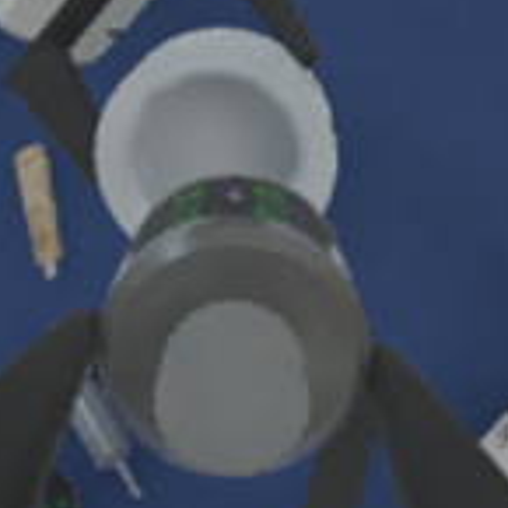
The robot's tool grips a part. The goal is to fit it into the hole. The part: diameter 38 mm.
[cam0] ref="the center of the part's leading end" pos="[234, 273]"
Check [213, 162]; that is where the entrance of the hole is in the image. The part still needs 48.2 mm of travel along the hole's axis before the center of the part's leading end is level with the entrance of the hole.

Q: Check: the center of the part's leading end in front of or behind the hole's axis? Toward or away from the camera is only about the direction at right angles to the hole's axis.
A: behind
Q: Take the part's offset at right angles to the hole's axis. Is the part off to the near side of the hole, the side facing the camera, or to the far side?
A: far
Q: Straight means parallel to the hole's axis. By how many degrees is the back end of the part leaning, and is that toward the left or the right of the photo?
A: 3°, toward the right.
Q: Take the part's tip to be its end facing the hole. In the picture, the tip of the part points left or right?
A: left
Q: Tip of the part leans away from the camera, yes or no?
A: Yes
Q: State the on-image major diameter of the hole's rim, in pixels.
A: 171 px
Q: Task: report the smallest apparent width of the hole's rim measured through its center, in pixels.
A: 161 px
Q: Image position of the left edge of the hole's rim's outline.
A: [131, 141]
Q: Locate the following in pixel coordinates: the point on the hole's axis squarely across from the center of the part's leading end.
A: [186, 242]
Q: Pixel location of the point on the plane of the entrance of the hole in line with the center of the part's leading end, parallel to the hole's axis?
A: [250, 187]
